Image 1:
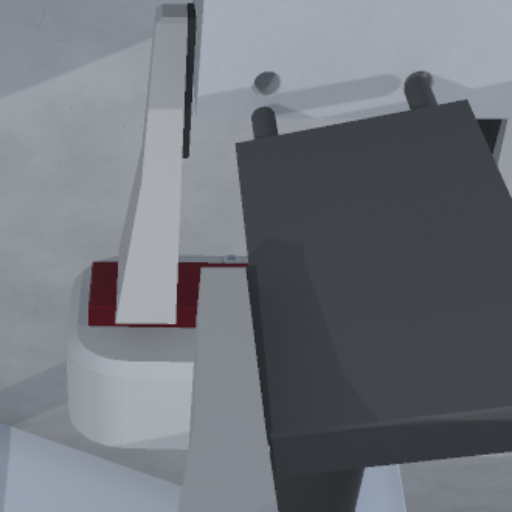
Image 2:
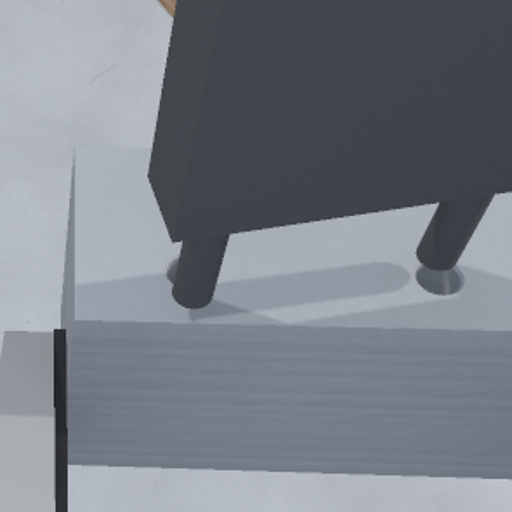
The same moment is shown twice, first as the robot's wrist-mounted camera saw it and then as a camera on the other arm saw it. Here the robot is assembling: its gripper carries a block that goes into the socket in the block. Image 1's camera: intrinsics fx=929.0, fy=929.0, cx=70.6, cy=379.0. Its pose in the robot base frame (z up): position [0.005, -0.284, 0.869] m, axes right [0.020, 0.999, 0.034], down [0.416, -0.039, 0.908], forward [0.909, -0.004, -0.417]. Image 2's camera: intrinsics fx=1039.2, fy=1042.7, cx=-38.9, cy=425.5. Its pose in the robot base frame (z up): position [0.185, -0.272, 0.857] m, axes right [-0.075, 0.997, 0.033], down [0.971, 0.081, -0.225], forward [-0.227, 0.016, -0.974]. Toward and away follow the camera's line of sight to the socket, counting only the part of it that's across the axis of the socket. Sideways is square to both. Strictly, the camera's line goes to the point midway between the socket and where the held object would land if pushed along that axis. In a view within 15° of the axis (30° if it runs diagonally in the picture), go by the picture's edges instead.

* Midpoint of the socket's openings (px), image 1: (342, 84)
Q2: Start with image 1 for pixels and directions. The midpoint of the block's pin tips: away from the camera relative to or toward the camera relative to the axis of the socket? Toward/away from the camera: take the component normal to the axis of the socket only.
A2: Away
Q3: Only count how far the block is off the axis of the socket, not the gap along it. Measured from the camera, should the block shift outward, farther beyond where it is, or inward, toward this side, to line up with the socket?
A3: Inward
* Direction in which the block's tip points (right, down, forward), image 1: [0.06, -0.73, 0.69]
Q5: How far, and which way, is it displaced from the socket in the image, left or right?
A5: 1.4 mm left
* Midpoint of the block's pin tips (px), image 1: (337, 100)
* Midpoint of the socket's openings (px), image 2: (312, 273)
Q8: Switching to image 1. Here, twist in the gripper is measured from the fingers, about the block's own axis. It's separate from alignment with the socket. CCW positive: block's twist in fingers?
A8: +13°
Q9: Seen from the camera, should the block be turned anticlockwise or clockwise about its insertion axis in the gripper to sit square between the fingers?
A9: Clockwise
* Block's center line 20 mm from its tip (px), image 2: (369, 136)
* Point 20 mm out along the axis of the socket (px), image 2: (366, 136)
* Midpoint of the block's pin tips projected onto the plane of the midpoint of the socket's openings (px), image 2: (309, 289)
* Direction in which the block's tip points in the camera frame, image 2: [0.03, 0.53, 0.85]
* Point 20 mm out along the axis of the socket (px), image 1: (358, 143)
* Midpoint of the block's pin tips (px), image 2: (314, 277)
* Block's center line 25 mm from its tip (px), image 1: (358, 178)
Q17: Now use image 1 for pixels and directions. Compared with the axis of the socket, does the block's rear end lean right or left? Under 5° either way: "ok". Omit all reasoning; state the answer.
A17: ok
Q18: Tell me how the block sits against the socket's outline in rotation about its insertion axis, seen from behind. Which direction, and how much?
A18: Counterclockwise, 13 degrees
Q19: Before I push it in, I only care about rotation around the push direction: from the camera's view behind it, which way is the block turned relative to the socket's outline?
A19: Counterclockwise
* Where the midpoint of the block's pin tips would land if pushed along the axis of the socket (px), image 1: (336, 95)
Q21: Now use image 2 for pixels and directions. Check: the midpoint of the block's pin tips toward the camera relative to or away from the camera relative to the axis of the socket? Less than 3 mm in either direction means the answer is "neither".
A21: neither
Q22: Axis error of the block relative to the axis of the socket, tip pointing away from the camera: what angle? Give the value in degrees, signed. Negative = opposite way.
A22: 0
